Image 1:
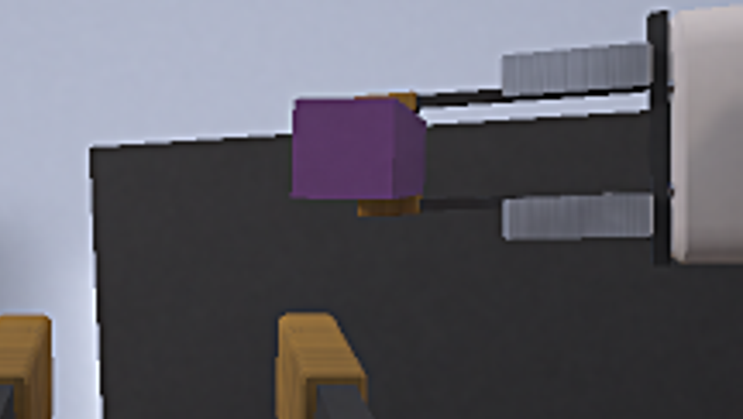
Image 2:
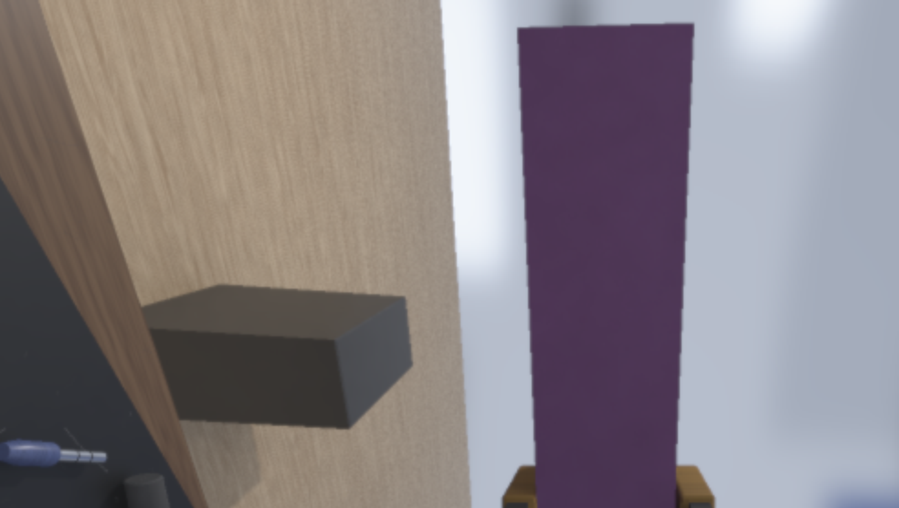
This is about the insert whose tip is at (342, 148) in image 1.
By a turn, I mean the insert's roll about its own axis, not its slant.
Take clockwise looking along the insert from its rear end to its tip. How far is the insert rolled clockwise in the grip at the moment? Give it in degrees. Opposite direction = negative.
-3

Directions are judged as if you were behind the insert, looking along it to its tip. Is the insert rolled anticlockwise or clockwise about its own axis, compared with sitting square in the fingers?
anticlockwise
